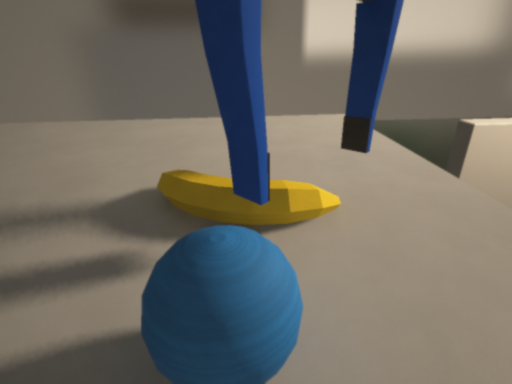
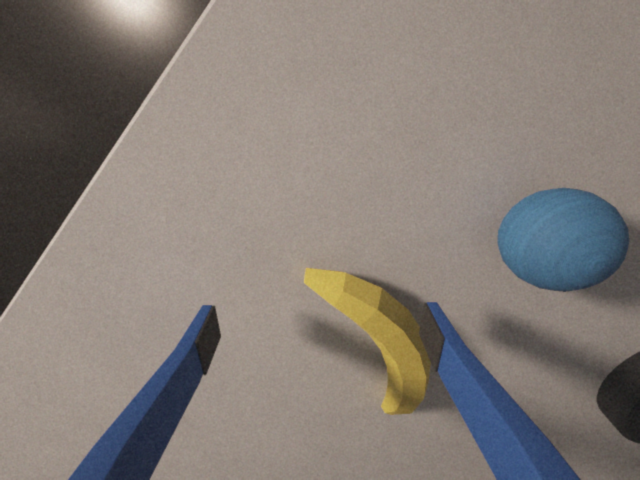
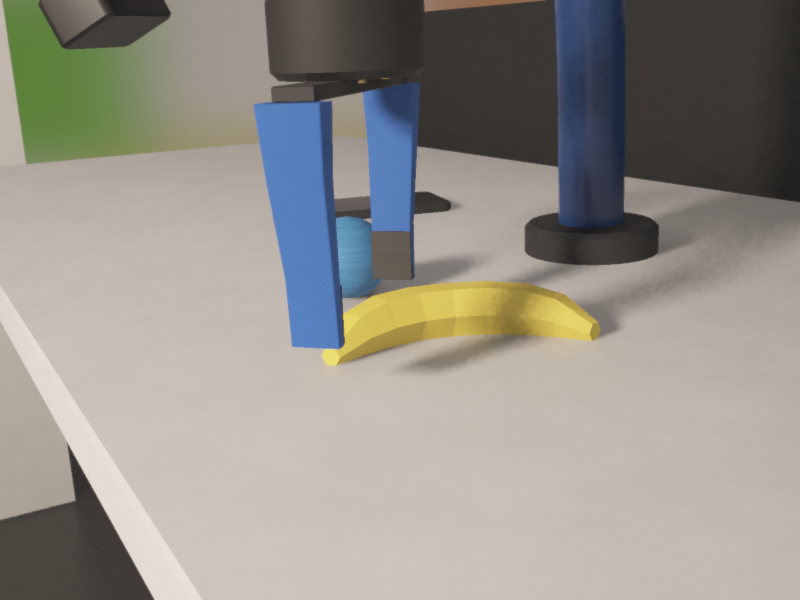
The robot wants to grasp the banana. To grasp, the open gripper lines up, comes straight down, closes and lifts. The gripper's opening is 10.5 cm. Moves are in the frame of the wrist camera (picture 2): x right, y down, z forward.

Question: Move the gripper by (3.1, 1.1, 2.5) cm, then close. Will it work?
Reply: Yes
